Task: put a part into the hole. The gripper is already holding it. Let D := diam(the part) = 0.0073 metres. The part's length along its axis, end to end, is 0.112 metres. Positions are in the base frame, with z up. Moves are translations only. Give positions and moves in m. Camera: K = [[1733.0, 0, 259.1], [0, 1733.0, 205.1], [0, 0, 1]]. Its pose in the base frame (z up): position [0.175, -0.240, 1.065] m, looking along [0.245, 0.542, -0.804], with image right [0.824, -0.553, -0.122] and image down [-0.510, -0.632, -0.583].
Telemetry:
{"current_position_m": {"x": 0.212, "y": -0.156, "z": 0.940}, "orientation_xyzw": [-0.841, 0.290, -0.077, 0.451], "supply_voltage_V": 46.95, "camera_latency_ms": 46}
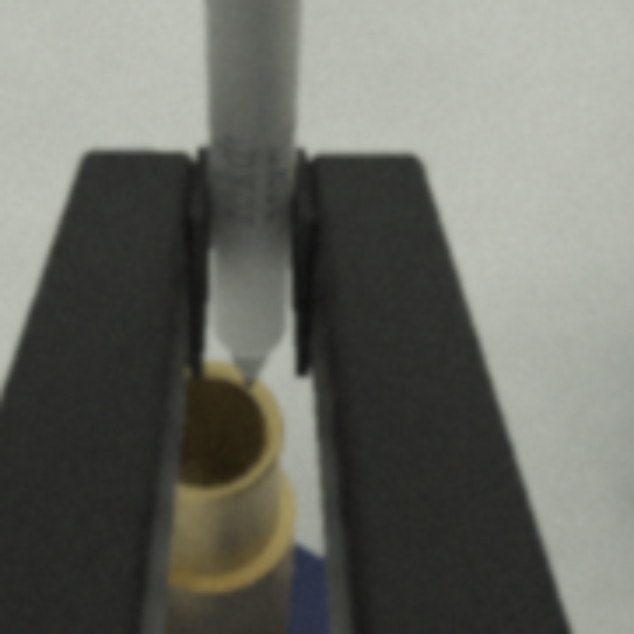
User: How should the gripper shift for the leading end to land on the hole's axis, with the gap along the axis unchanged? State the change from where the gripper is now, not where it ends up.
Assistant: {"x": -0.003, "y": 0.004, "z": 0.001}
